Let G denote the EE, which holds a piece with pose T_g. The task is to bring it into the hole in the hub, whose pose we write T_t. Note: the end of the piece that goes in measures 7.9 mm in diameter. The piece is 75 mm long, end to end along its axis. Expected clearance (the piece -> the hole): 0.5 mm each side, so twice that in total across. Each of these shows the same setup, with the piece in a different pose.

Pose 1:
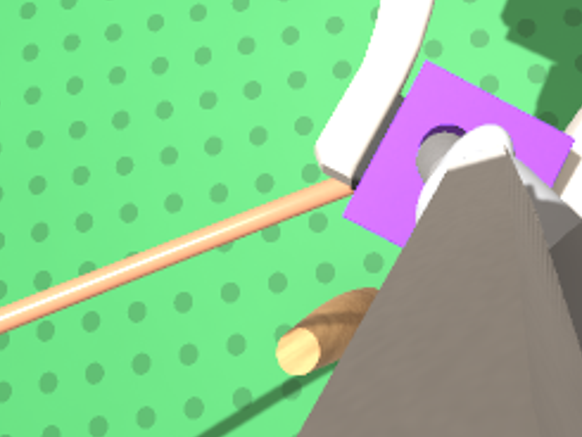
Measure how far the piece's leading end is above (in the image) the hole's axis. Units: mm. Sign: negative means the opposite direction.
-0.6
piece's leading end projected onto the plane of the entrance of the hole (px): (439, 157)

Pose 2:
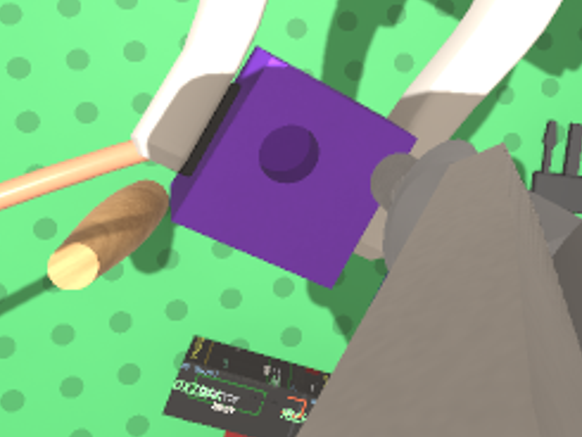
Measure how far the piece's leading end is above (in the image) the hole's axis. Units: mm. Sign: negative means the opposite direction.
-1.5
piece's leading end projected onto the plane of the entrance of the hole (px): (368, 155)

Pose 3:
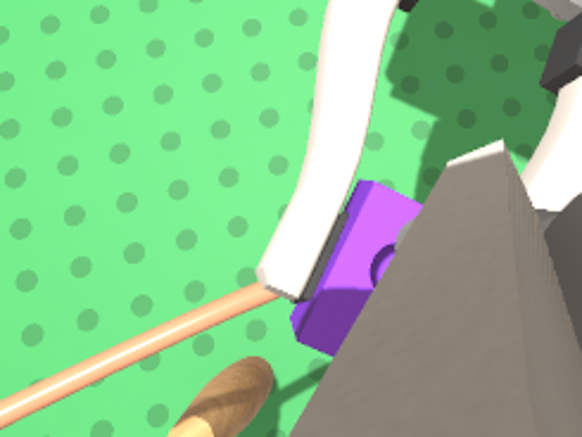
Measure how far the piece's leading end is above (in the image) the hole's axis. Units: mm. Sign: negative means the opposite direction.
6.0
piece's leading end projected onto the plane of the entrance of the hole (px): (394, 232)

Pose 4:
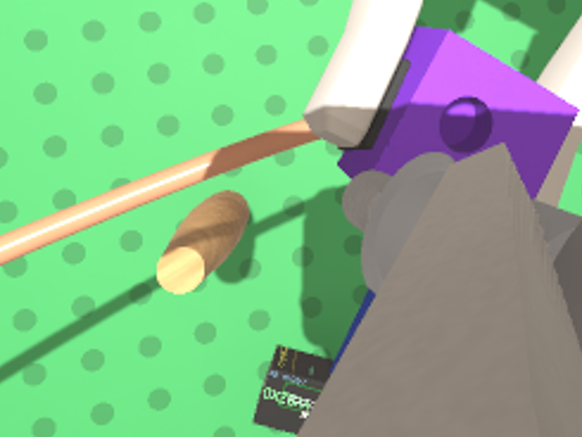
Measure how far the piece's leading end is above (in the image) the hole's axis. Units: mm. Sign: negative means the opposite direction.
-7.8
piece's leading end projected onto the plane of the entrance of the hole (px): (356, 186)

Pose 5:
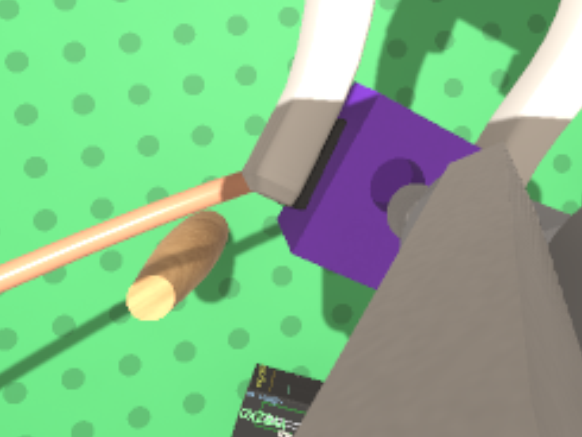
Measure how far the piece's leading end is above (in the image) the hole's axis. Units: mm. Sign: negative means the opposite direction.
-0.4
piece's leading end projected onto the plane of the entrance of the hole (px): (390, 189)

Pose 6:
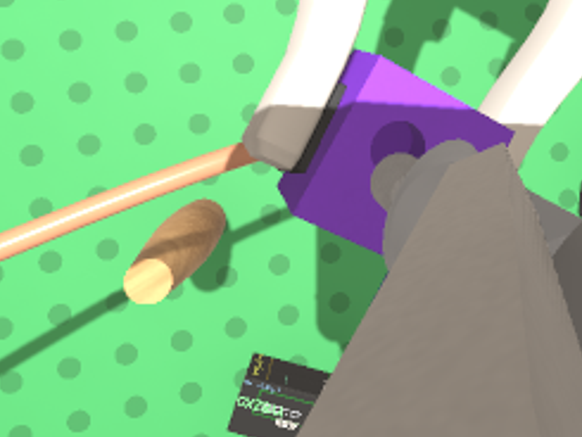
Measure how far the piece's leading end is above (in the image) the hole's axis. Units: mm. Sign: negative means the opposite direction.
-1.8
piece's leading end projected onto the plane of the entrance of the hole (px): (374, 162)

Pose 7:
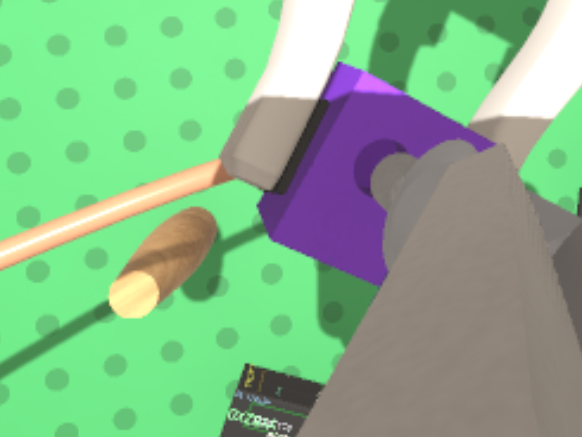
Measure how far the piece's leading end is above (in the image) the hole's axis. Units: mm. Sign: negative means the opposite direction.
0.0
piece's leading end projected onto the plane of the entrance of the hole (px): (383, 169)

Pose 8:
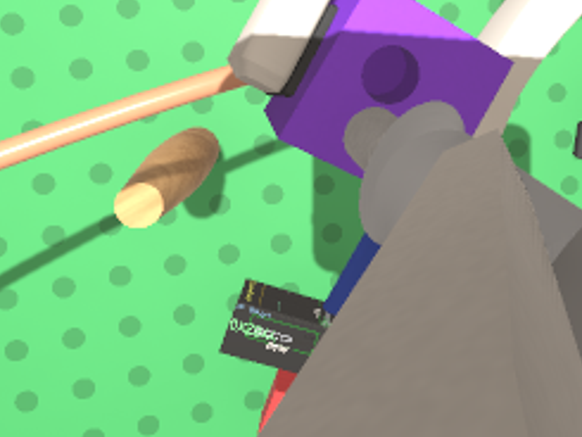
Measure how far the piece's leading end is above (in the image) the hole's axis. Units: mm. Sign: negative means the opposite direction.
-6.1
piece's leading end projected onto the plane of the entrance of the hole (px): (355, 118)
